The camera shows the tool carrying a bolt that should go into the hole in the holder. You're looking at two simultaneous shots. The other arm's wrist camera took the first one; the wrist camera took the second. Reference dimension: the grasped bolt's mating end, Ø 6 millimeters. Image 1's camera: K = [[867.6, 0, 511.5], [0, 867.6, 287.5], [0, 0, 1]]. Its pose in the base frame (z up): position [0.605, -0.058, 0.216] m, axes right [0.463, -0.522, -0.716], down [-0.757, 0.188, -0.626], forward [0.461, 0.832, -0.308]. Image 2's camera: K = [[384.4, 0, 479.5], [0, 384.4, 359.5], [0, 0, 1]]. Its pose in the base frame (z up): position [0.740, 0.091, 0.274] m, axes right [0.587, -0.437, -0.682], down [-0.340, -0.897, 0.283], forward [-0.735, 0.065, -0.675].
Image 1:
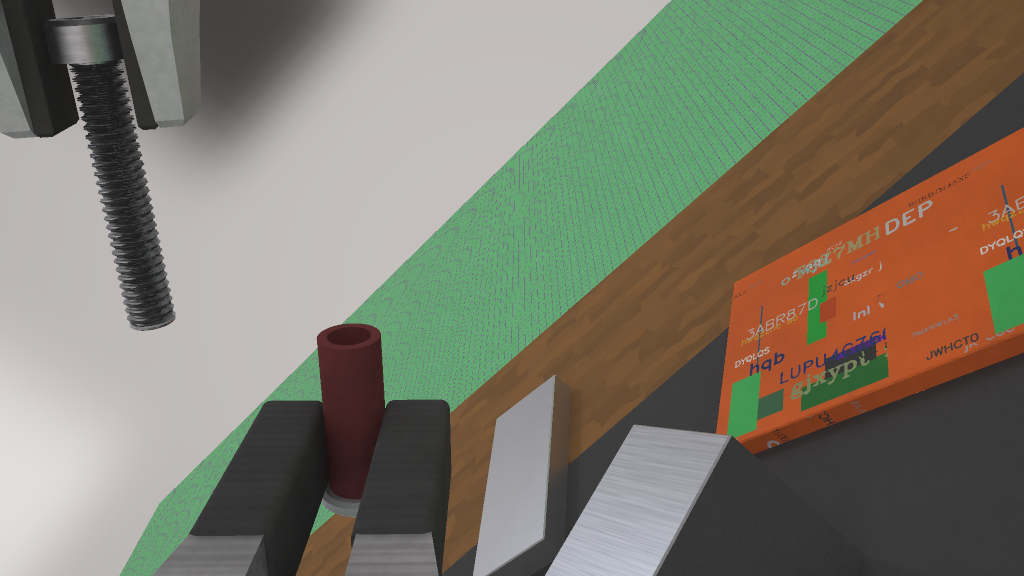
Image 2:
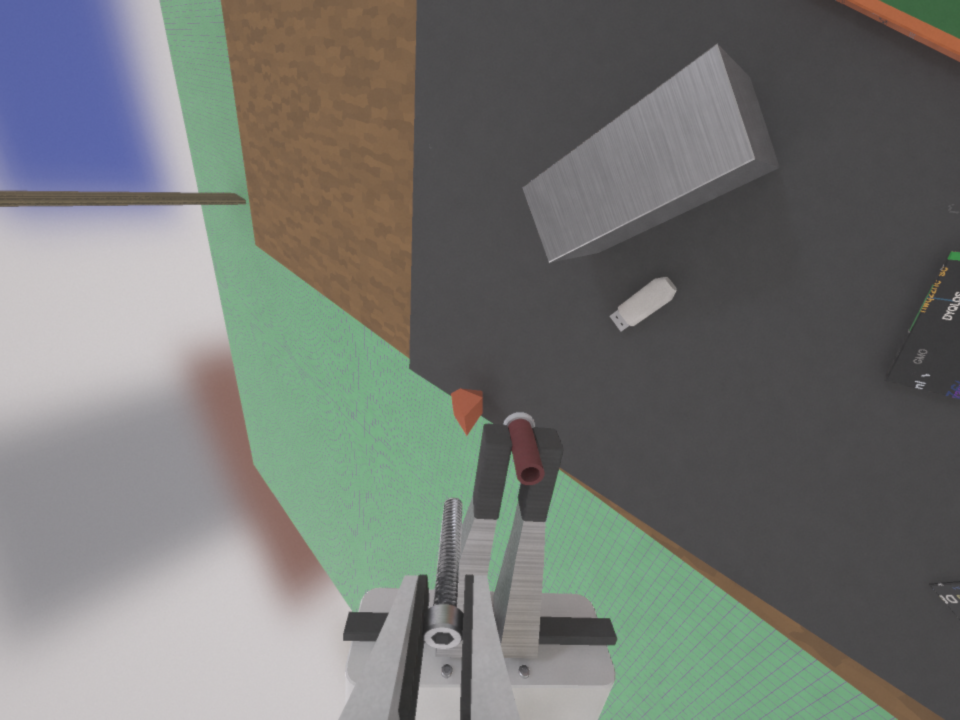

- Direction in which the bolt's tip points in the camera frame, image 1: [0.05, 0.93, 0.37]

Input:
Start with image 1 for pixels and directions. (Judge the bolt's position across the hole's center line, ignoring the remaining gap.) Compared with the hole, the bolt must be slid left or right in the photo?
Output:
Right

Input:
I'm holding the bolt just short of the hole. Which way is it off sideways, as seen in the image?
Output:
Left.
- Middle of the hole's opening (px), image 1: [348, 335]
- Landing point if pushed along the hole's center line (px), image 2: [453, 489]
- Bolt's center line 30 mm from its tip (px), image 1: [101, 90]
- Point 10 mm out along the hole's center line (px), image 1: [344, 270]

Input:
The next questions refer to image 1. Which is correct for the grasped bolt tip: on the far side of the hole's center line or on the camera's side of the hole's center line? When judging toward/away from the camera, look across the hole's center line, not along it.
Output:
Camera's side

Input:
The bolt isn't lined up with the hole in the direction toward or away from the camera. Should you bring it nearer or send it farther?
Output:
Farther
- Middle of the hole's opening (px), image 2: [530, 474]
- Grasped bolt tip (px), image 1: [152, 322]
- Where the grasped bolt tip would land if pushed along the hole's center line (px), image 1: [159, 362]

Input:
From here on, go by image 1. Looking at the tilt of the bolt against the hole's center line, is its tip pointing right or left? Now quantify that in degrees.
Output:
Right, 2.8 deg

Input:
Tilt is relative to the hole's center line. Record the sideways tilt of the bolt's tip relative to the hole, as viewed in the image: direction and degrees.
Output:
Right, 2.8°
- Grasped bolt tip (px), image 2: [453, 503]
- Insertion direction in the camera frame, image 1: [0.00, 0.93, 0.36]
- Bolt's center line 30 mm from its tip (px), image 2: [445, 600]
